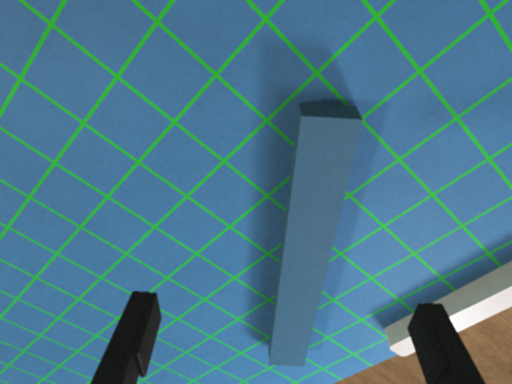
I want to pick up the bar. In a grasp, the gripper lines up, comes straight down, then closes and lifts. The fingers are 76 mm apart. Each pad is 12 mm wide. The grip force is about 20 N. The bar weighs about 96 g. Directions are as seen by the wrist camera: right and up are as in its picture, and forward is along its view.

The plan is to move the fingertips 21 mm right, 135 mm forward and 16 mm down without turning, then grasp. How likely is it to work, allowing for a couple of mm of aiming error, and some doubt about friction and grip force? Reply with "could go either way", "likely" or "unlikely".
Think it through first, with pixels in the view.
Open fingertips: (243, 267) and (356, 271)
Their height above the table: 10 mm
Way in: clear.
The fingers overlap it by 6 mm from their tips.
Width at the pads: 28 mm
Once gripped, the pads press on it head-on.
Weight: about 96 g
Center of mass: (302, 266), 1 mm horizontally from the middle of where it's gripped
The pads can hold that.
Answer: likely

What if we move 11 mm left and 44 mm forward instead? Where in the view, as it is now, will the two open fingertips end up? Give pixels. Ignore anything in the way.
(161, 272) and (341, 279)

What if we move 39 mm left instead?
(30, 305) and (282, 315)

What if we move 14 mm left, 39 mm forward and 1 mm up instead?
(149, 272) and (335, 280)
